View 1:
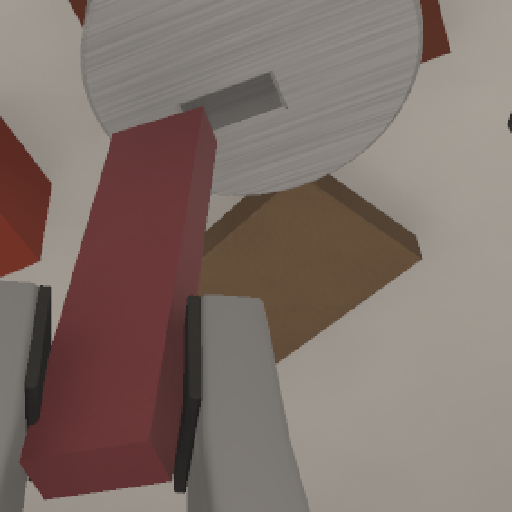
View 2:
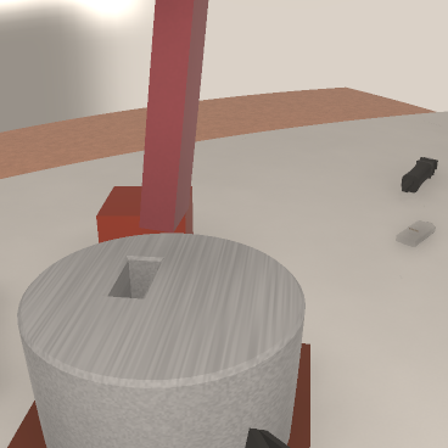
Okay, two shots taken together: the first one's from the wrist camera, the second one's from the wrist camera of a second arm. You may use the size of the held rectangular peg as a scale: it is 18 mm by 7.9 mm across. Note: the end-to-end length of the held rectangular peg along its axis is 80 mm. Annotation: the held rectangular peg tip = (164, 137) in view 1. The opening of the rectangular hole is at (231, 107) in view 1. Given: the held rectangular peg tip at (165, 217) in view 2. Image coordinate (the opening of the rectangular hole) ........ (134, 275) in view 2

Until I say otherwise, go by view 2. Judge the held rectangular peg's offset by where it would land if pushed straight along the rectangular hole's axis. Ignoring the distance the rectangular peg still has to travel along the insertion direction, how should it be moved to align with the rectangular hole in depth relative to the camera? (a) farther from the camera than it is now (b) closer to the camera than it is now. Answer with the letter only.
b
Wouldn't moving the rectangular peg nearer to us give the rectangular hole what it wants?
Yes
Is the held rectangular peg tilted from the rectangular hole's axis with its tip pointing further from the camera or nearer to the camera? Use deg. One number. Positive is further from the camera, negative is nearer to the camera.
-1.9
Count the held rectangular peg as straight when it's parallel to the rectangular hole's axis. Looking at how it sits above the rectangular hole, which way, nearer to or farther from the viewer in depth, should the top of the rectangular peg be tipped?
Toward the viewer
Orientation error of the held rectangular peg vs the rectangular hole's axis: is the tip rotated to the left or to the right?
left
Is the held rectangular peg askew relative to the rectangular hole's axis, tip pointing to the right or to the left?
left
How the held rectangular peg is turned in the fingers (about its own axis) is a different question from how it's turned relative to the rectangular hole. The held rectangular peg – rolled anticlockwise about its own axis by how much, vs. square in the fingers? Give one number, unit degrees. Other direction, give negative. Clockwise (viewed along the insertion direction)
25.8
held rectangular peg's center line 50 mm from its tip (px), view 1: (127, 313)
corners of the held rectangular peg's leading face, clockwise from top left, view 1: (113, 133), (203, 106), (217, 141), (128, 166)
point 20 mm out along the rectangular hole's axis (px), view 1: (235, 171)
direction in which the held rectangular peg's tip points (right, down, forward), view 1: [0.17, -0.65, 0.74]
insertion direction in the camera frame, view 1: [0.07, -0.71, 0.71]
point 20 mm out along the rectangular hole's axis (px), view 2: (128, 193)
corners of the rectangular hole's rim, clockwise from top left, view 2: (128, 257), (160, 258), (142, 297), (106, 294)
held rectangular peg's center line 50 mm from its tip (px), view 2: (183, 3)
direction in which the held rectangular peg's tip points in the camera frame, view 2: [-0.08, 0.88, 0.47]
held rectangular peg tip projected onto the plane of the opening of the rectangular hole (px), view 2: (167, 254)
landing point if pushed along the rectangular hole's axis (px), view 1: (165, 107)
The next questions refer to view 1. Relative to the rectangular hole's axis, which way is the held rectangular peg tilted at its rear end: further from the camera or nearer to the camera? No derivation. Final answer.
nearer
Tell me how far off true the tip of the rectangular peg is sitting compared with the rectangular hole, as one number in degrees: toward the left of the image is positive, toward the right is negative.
-5.4°
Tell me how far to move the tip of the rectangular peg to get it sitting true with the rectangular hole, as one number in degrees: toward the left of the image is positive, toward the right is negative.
5.4°
